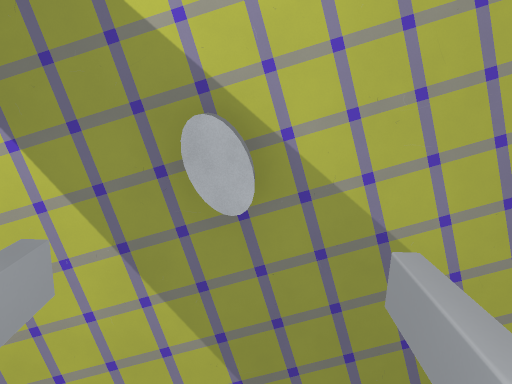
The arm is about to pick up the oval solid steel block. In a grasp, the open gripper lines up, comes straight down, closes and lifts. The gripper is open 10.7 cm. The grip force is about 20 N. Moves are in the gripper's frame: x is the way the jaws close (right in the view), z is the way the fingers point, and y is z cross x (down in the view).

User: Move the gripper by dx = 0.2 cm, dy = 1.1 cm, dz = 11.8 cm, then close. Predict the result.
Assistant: It slips out as the fingers close.

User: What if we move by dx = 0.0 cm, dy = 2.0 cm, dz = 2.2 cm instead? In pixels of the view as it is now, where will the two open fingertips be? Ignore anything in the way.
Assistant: (87, 289) and (362, 299)

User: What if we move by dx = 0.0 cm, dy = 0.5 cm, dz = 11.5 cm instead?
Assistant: (152, 195) and (324, 201)
